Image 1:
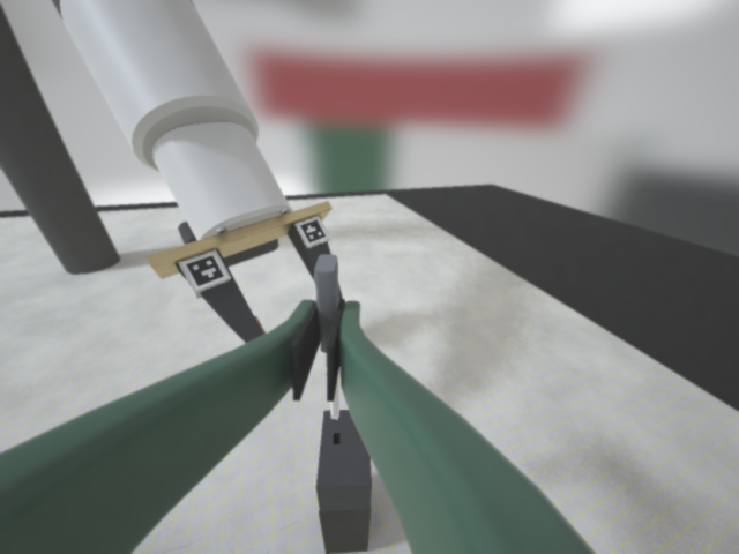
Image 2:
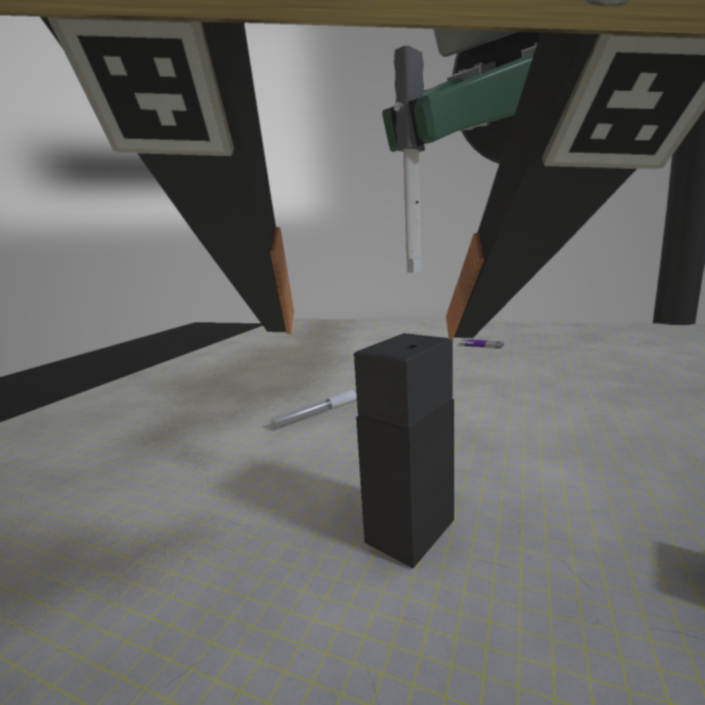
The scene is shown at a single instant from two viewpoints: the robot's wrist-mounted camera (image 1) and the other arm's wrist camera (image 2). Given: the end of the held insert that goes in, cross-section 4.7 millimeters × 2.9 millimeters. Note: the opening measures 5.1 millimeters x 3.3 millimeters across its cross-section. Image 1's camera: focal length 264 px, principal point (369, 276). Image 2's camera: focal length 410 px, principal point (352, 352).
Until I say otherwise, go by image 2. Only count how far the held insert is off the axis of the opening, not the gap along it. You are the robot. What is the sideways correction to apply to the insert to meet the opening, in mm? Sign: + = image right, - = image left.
-1.9 mm

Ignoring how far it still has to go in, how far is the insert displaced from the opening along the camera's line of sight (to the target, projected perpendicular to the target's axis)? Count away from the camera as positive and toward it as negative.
+4.2 mm
